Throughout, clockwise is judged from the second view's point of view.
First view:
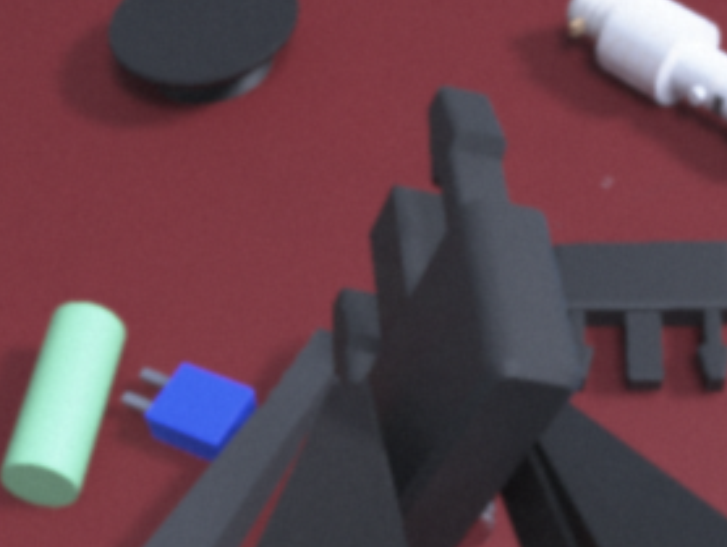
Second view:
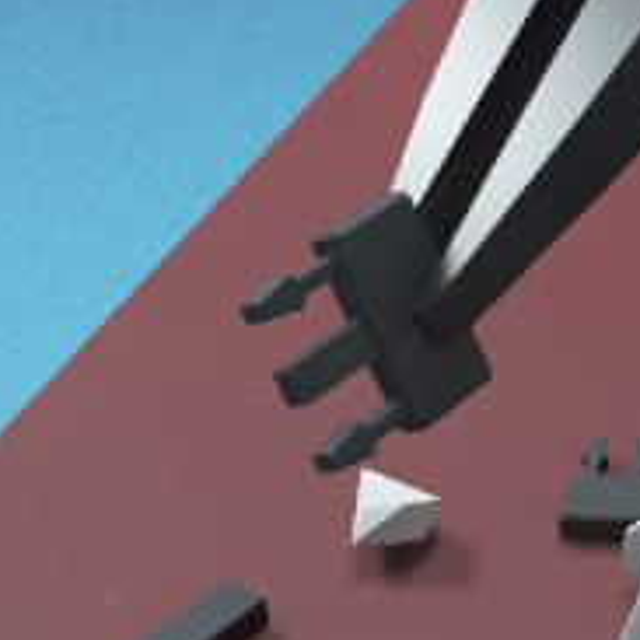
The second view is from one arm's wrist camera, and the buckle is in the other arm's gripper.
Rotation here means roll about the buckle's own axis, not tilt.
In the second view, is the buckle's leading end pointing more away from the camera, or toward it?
toward
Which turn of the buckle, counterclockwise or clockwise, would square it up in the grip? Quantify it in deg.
clockwise, 17°
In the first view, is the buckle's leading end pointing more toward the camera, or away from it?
away
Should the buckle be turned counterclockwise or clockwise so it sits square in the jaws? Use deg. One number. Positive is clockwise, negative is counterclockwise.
17
